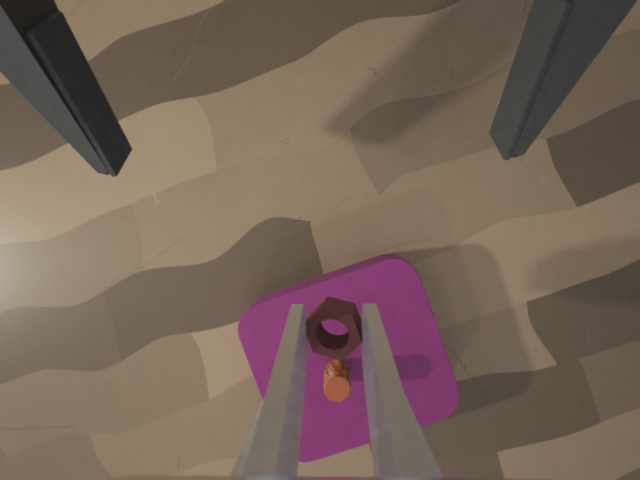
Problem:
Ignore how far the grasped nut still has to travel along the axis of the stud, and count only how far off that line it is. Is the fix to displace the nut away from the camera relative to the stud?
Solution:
Yes
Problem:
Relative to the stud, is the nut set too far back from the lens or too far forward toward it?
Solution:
Too far forward toward the lens, 22.5 mm.
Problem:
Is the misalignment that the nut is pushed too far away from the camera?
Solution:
No
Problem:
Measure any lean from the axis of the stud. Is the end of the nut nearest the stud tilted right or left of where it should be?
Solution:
right
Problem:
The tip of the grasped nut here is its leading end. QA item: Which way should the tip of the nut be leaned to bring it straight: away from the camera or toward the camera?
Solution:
The tip should be leaned 13° away from the camera.
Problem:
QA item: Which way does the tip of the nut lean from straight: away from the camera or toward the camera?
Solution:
The tip leans 13° toward the camera.
